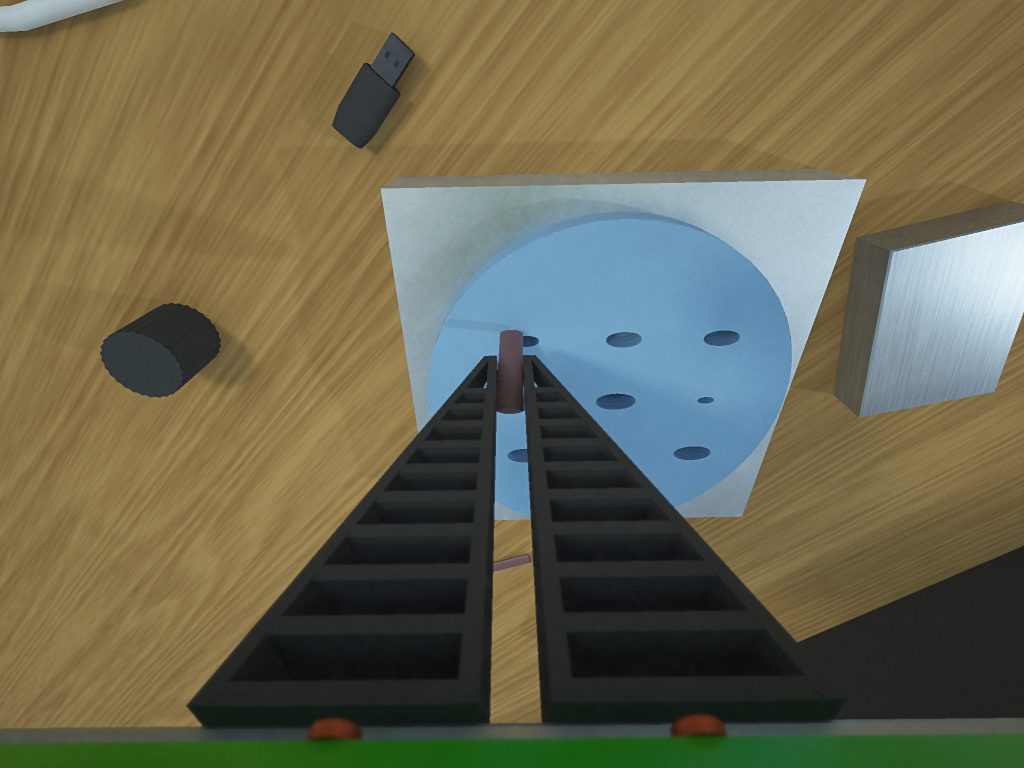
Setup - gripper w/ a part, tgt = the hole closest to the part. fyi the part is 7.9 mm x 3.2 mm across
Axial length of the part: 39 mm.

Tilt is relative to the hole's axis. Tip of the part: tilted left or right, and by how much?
Right by 1.8°

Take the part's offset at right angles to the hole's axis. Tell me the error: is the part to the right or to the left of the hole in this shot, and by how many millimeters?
To the left, 5 millimeters

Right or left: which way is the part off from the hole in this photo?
It's off to the left.

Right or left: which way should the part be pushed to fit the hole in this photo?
It should be pushed to the right.

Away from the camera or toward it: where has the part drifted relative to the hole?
Toward it

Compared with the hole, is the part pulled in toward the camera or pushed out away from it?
Pulled in

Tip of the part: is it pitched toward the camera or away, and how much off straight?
Toward, 7.9°
